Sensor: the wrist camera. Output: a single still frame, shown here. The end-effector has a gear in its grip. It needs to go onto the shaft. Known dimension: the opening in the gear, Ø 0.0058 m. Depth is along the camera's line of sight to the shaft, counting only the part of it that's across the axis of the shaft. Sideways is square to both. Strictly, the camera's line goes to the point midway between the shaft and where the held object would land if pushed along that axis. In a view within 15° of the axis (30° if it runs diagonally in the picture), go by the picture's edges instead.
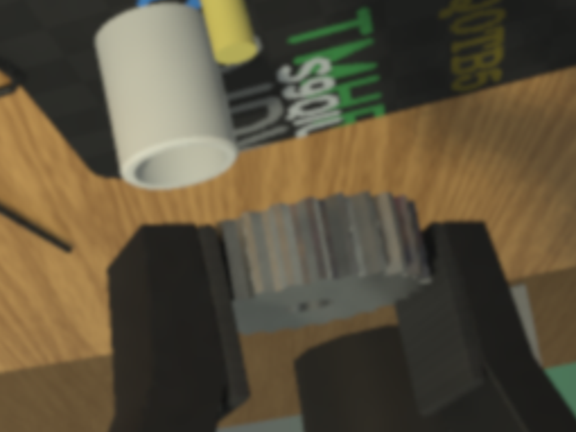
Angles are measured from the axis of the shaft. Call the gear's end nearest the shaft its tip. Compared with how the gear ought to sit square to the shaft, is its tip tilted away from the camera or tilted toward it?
Toward it
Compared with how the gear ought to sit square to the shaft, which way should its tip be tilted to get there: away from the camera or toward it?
Away from the camera
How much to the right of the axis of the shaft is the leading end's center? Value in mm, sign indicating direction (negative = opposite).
2.2
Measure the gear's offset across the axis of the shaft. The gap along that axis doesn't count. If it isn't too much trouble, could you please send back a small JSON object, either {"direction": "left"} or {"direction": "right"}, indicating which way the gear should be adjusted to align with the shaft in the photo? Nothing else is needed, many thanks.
{"direction": "left"}
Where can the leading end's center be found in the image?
(295, 232)
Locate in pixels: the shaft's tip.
(235, 53)
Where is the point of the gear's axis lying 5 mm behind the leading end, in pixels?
(303, 275)
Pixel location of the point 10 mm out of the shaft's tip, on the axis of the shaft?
(254, 130)
